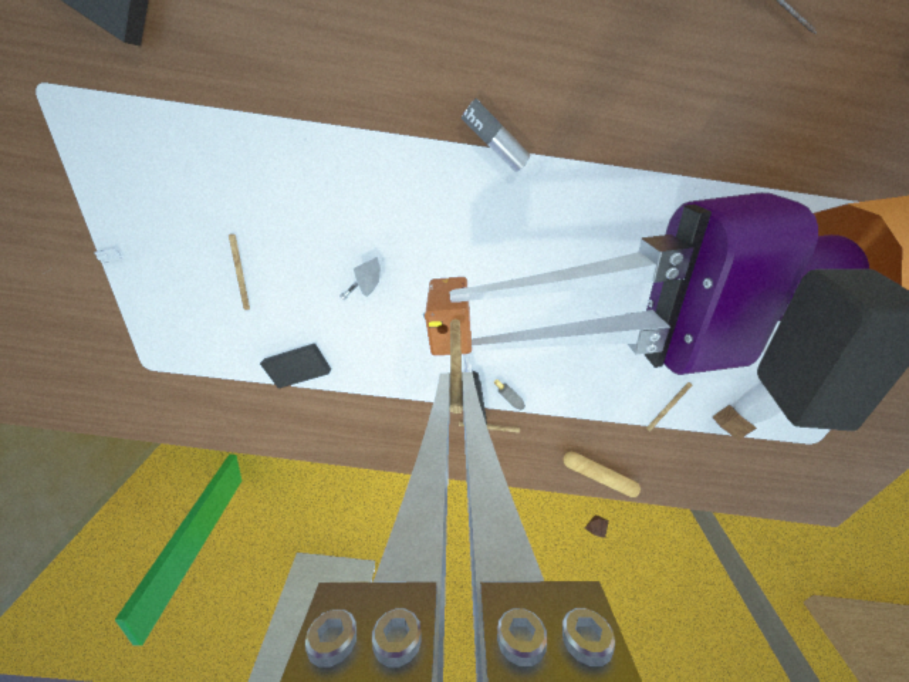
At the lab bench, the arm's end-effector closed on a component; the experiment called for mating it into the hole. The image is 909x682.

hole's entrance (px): (442, 329)
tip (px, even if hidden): (455, 322)
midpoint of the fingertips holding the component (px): (456, 377)
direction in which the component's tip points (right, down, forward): [0.00, -0.56, 0.83]
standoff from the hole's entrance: 1 mm
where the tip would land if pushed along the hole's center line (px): (455, 322)
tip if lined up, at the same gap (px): (442, 329)
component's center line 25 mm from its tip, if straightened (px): (454, 351)

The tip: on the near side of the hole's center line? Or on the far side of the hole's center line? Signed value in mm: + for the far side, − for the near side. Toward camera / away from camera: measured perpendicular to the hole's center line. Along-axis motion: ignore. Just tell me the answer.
-5

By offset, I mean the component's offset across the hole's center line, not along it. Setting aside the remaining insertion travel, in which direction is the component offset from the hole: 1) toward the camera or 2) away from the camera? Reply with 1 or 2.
1

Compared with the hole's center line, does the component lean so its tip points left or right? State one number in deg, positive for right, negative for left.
-0.7

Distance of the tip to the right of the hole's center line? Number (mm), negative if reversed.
7

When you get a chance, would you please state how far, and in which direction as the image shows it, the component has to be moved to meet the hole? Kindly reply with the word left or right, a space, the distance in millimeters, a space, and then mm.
left 7 mm

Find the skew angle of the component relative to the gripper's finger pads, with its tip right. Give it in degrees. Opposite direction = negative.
0.0

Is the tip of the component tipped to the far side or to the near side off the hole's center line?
far side

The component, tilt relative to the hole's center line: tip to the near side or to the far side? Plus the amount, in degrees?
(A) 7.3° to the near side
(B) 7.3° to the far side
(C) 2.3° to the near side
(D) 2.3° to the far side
D
